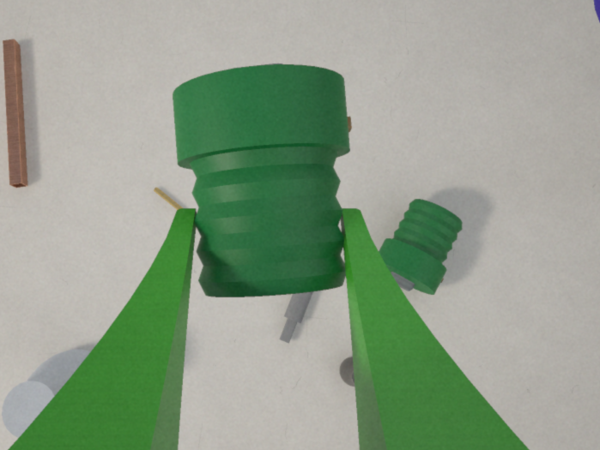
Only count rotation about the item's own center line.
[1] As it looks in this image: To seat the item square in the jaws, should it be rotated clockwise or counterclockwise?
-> clockwise
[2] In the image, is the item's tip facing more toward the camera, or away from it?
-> away
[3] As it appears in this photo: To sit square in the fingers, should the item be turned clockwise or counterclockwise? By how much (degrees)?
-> clockwise, 5 degrees
